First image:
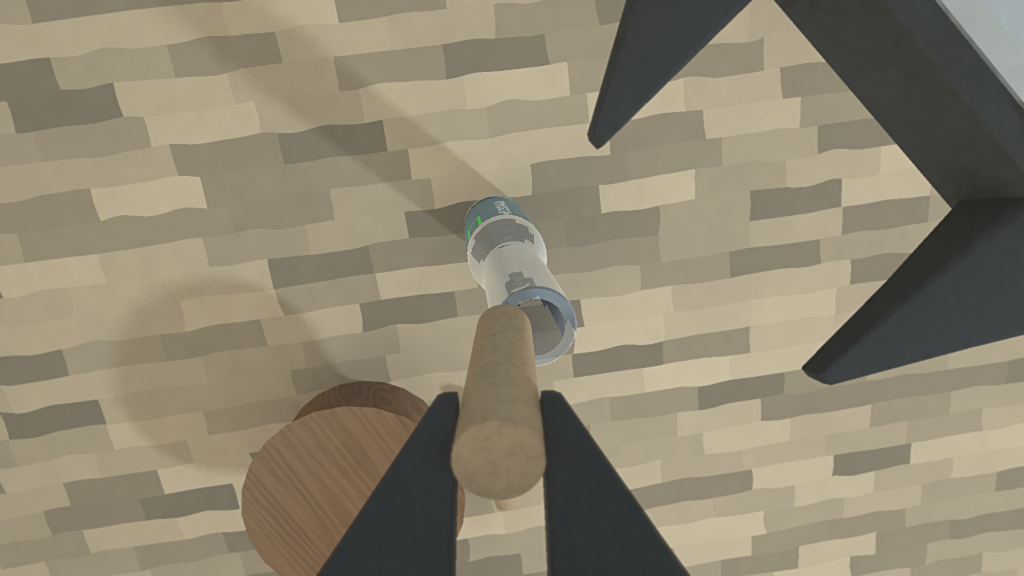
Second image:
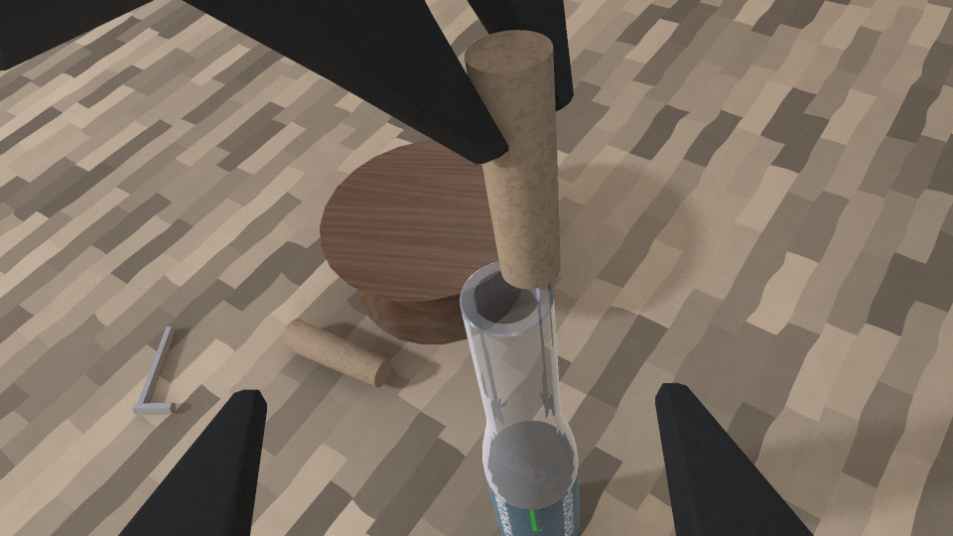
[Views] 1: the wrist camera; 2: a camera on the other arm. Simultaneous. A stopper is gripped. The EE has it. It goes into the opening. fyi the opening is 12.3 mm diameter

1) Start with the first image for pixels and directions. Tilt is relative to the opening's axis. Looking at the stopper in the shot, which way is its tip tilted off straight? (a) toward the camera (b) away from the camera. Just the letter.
a
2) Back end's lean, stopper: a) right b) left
b
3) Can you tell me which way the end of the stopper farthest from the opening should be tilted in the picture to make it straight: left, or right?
Right
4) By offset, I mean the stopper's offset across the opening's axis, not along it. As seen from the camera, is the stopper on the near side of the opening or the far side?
near
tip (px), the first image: (504, 329)
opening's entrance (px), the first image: (535, 327)
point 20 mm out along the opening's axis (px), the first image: (550, 364)
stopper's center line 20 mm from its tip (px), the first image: (501, 378)
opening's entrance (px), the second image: (506, 296)
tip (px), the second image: (530, 268)
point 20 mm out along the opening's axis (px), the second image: (495, 222)
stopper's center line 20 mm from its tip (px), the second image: (521, 180)
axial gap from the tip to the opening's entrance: 2 mm
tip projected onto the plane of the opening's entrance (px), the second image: (531, 274)
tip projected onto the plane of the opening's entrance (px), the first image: (503, 326)
